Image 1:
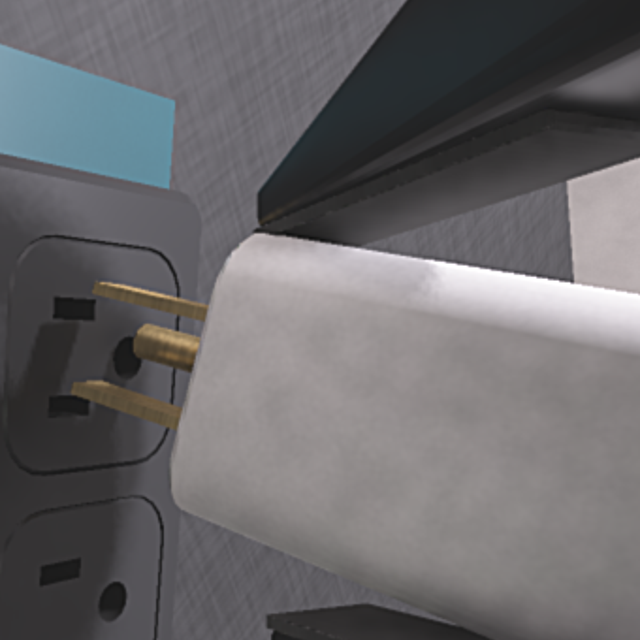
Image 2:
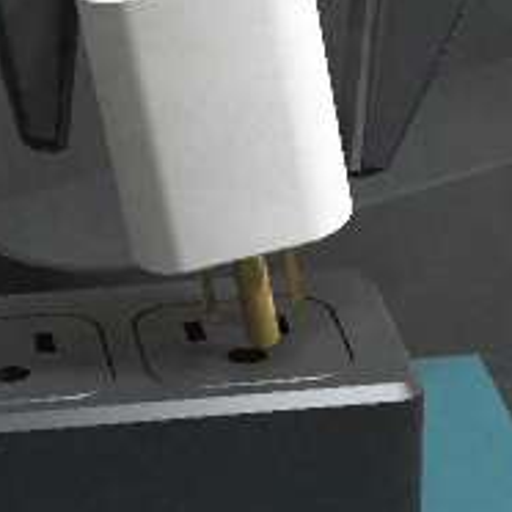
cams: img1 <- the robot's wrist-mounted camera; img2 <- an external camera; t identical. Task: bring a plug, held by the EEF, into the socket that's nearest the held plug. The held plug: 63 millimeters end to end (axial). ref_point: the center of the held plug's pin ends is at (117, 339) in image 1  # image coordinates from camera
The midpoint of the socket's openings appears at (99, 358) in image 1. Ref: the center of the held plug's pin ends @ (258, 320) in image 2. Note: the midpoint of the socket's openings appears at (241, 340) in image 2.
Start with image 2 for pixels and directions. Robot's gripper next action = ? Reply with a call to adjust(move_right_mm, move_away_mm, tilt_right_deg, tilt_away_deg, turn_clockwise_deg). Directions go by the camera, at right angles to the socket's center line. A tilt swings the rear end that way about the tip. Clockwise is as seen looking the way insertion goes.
adjust(-2.6, -0.3, 9, 10, -1)
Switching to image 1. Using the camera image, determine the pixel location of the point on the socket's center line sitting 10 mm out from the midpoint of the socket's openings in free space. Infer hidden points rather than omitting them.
(157, 362)
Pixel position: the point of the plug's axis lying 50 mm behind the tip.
(548, 462)
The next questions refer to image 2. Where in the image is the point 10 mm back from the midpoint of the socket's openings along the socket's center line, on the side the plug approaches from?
(240, 277)
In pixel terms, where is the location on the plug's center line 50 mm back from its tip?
(198, 19)
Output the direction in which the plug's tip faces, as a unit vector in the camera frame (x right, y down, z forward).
[0.23, 0.72, 0.65]
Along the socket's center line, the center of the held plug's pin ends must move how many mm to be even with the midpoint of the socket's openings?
3 mm
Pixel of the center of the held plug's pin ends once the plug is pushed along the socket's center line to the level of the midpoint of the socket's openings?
(259, 339)
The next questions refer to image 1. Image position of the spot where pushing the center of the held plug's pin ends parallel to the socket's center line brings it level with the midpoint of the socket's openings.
(100, 338)
